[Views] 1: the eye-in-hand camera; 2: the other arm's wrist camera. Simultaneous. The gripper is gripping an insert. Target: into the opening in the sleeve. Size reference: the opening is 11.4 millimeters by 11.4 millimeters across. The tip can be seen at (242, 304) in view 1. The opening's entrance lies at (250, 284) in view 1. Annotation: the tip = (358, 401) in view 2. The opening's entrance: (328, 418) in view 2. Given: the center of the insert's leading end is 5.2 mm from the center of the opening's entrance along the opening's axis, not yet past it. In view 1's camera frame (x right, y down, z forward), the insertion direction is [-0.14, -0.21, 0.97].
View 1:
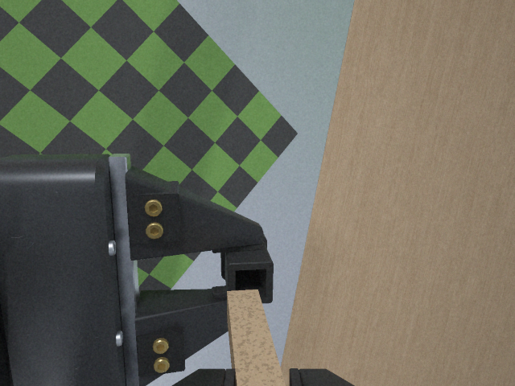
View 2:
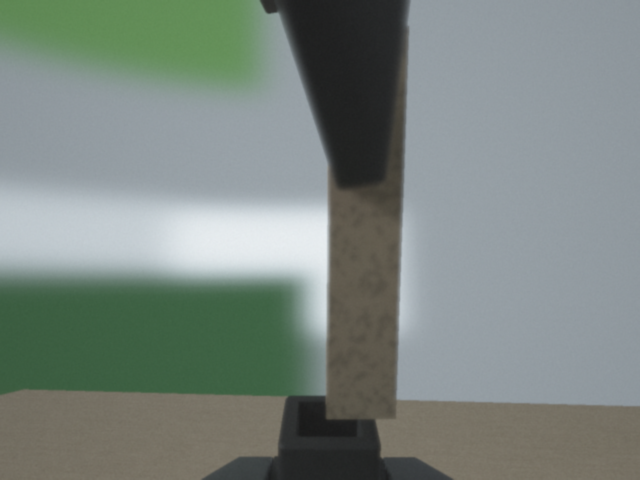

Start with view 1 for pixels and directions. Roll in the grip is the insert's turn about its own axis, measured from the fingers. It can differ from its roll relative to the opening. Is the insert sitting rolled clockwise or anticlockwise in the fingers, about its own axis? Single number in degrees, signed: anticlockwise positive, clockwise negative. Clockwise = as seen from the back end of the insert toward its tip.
-1

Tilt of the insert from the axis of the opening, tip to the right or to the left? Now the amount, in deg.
0 deg

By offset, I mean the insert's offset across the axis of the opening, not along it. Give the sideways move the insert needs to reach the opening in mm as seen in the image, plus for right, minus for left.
+4.4 mm

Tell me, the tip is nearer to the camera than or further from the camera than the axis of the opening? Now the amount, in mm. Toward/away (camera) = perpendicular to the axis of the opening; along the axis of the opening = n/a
further, 4.2 mm
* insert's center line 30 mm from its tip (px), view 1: (253, 362)
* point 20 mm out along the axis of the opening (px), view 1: (258, 314)
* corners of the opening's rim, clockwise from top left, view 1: (235, 270), (266, 269), (265, 297), (235, 299)
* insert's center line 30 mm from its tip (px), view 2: (361, 227)
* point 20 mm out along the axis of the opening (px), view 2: (329, 311)
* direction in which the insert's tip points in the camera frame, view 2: [-0.01, 0.99, 0.14]
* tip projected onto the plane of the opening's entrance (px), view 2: (357, 429)
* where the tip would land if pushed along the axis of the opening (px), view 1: (241, 297)
